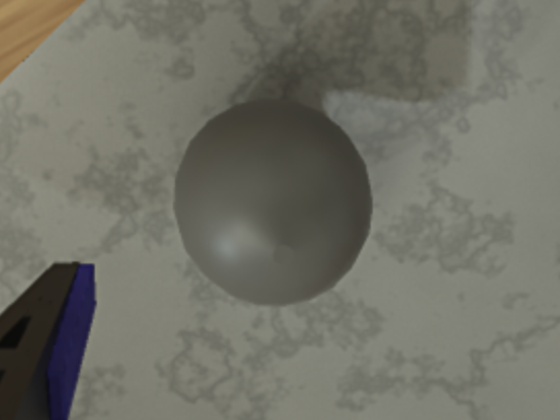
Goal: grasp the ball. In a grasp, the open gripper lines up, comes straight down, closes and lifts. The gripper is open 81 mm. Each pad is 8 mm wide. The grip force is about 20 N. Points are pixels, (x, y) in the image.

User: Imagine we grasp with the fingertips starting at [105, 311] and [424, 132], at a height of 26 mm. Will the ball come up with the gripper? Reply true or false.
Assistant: true
